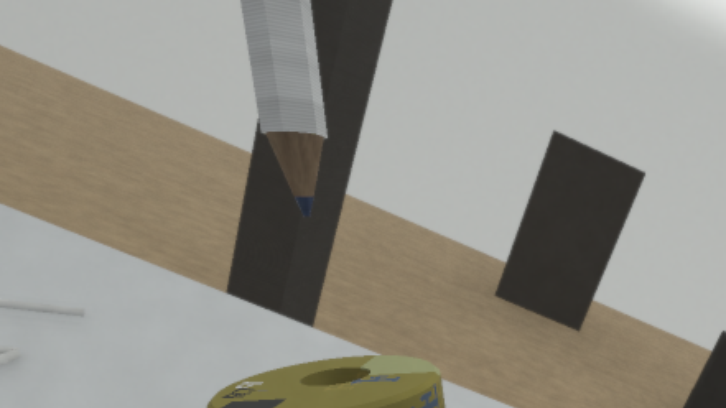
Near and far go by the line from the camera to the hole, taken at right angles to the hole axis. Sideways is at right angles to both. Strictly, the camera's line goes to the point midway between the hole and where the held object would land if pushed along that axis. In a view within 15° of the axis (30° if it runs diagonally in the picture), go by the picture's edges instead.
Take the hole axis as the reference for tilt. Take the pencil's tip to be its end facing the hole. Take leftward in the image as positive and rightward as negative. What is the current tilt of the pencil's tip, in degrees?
3°
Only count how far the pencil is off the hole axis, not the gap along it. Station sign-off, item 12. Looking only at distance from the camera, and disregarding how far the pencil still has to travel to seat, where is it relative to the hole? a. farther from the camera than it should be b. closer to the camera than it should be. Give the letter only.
a
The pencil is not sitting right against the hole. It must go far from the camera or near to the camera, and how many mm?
Near to the camera, by 3.1 mm.
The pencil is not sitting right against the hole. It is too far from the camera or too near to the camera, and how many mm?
Too far from the camera, by 3.1 mm.
